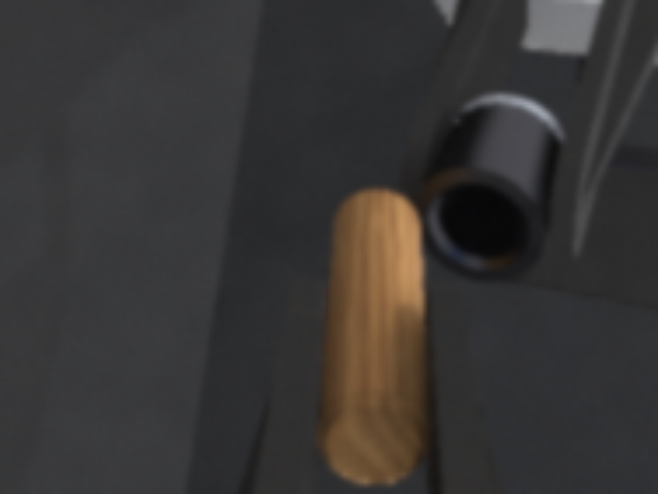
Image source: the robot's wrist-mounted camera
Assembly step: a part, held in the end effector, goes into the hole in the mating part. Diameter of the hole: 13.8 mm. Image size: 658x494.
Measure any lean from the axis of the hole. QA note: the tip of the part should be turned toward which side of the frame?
Right
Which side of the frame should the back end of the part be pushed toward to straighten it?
Left
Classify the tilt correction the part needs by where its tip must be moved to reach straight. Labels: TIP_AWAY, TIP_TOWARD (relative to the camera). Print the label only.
TIP_TOWARD
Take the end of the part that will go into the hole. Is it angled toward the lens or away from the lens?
Away from the lens
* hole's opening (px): [478, 226]
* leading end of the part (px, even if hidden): [376, 224]
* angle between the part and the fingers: 0 degrees
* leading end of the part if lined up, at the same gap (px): [468, 252]
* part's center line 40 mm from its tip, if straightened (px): [282, 406]
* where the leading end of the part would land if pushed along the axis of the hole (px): [389, 199]
